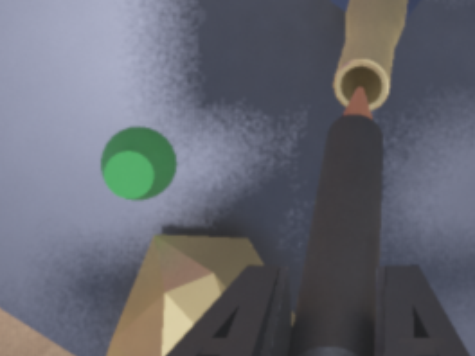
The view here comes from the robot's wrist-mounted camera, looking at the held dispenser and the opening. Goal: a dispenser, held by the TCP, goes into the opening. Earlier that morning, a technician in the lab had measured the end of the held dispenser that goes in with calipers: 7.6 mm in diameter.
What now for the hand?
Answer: It's lined up and straight, so guide it straight in.
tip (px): [360, 90]
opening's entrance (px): [361, 86]
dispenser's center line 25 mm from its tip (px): [355, 137]
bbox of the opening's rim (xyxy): [340, 66, 382, 106]
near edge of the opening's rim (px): [365, 66]
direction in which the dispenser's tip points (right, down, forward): [0.00, -0.44, 0.90]
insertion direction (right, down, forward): [0.03, -0.43, 0.90]
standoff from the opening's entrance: 3 mm
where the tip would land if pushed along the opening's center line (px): [361, 85]
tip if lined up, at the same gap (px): [360, 91]
